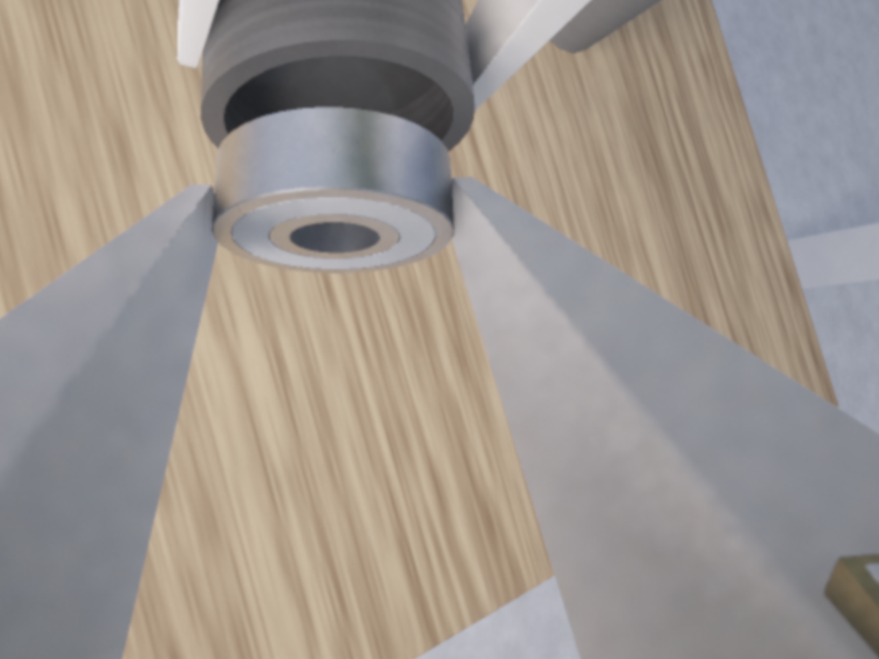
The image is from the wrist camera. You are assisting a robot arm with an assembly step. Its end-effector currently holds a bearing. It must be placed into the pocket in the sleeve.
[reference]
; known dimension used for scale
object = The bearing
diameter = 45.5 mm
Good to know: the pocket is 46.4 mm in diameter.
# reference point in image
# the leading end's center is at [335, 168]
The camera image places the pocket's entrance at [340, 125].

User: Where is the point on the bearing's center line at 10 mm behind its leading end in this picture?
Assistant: [335, 215]
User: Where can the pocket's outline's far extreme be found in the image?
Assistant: [341, 175]
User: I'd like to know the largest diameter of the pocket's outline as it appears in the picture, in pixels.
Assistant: 230 px
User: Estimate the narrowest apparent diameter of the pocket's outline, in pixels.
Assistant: 119 px
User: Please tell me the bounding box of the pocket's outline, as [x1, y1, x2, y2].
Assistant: [223, 56, 453, 175]
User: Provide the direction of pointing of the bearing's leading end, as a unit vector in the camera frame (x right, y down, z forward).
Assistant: [-0.02, -0.95, 0.32]
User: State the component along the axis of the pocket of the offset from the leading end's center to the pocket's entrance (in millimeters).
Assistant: 10 mm
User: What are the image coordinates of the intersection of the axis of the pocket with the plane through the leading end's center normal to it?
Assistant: [342, 171]
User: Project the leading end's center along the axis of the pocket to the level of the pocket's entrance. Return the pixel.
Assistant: [333, 122]
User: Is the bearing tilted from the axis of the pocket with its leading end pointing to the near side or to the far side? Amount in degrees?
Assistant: 0 degrees
